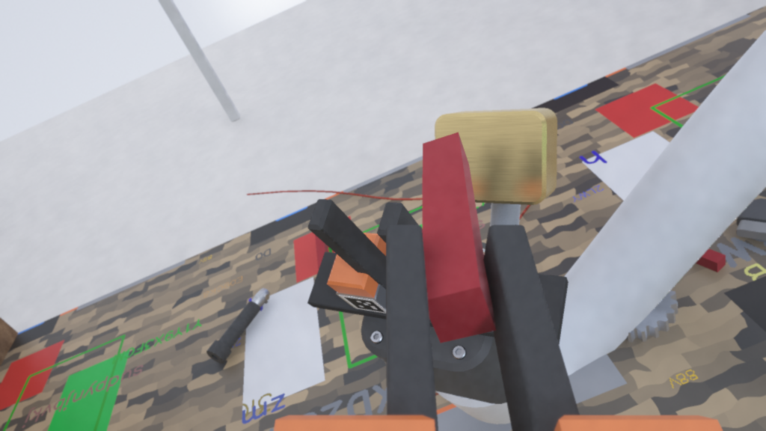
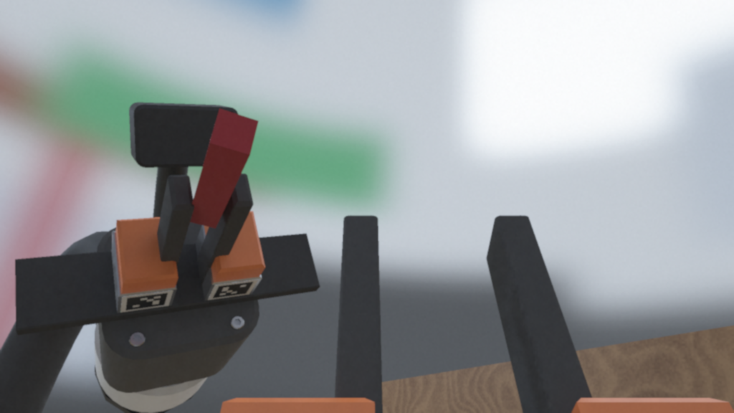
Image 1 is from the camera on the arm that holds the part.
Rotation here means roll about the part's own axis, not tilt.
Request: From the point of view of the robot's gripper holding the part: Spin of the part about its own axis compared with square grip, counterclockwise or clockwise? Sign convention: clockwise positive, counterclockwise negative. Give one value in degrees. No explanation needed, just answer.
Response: -21

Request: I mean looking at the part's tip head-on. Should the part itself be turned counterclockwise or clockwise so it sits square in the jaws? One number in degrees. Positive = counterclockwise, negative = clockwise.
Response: +21

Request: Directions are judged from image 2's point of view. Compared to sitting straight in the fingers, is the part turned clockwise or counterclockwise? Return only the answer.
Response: clockwise
